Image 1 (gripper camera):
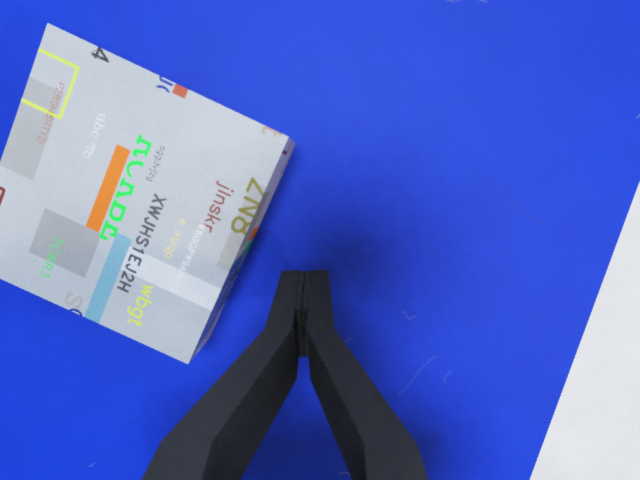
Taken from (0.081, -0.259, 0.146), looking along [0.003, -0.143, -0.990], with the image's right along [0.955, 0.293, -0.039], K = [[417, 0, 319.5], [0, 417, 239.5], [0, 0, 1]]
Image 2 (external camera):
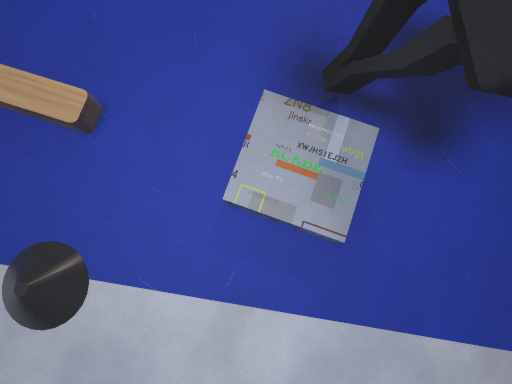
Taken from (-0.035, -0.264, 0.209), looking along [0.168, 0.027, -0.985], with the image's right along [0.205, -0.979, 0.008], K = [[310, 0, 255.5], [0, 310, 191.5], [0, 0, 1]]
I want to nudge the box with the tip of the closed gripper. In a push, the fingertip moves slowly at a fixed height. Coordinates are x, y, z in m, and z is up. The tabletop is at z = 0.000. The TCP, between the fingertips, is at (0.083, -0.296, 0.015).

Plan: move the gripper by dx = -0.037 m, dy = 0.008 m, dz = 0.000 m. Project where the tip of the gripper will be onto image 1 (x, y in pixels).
(202, 238)

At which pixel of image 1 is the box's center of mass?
(138, 200)

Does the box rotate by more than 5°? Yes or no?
No

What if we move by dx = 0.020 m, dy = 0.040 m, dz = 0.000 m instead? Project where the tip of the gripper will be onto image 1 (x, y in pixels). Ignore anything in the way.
(404, 196)

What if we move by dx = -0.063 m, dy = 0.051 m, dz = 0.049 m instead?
(48, 20)

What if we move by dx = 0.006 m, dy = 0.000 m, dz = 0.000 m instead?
(323, 300)

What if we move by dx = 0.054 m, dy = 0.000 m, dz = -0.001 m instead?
(463, 342)
